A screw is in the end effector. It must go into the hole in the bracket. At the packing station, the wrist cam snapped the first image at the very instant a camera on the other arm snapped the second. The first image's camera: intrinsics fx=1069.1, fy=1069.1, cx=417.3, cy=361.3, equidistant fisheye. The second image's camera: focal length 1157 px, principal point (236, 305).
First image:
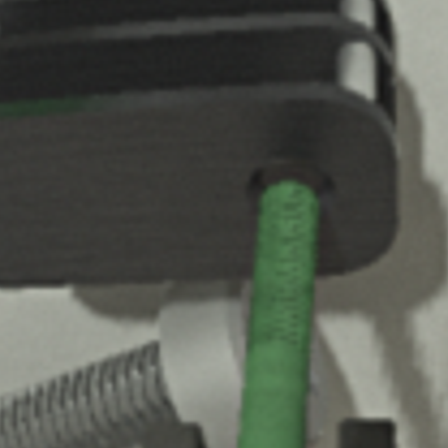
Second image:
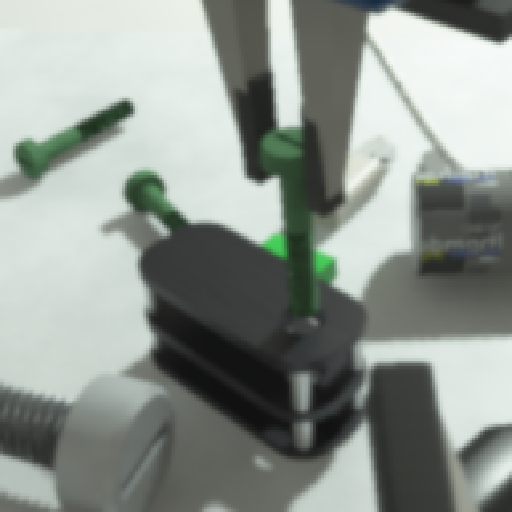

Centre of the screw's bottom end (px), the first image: (289, 203)
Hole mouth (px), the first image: (291, 193)
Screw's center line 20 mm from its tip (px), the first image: (281, 314)
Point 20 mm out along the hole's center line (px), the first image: (283, 298)
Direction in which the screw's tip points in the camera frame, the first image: [-0.03, -0.78, 0.63]
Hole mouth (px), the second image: (302, 318)
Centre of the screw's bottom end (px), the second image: (304, 308)
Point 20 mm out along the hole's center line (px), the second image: (300, 258)
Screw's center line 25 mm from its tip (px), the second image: (298, 233)
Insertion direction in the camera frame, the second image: [0.07, 0.77, 0.64]
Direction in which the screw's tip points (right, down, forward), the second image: [0.10, 0.76, 0.64]
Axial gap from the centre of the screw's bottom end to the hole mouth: 2.9 mm
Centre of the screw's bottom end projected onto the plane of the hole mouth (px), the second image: (304, 317)
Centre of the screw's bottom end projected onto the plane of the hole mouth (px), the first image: (290, 189)
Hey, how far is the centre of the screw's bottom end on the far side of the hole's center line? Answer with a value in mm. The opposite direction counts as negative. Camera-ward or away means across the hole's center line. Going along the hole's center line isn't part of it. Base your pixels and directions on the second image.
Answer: 0.5
